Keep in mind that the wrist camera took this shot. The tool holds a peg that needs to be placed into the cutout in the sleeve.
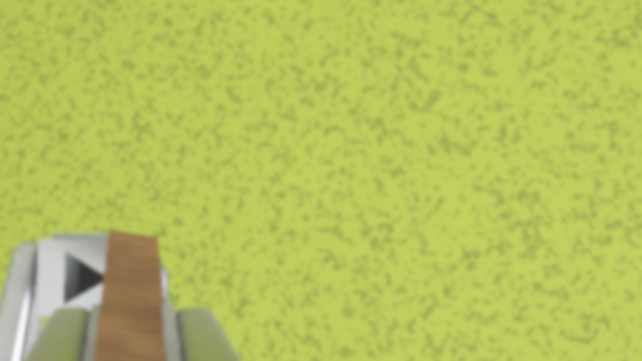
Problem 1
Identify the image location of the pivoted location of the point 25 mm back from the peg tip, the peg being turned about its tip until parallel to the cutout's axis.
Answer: (119, 247)
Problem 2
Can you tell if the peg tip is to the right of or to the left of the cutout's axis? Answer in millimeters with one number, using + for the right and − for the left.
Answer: +10
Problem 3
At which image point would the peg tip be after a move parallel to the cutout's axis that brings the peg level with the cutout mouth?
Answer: (131, 246)
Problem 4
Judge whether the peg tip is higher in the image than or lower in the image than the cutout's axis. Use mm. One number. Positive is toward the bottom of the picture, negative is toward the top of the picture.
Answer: -6
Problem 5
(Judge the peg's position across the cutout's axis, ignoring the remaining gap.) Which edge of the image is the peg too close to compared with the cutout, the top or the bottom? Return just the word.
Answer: top
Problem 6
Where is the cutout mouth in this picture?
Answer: (79, 278)
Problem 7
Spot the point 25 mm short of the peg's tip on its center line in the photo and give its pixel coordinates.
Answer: (130, 287)
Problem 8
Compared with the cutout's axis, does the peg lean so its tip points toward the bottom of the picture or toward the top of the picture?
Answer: up
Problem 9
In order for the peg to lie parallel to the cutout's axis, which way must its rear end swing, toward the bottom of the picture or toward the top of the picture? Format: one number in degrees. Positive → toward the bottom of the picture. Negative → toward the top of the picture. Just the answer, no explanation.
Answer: -15
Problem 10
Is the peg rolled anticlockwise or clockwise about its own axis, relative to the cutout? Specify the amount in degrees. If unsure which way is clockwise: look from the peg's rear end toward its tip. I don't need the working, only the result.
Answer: anticlockwise, 20°
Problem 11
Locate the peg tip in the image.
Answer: (131, 246)
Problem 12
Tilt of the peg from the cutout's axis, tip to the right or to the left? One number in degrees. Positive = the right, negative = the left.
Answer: -4
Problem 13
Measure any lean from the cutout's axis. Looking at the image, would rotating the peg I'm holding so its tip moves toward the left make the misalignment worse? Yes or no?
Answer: Yes
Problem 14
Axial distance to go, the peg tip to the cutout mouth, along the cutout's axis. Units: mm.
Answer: Unclear when looking along the axis: about 0 to 9 mm. A look from the side would settle it.
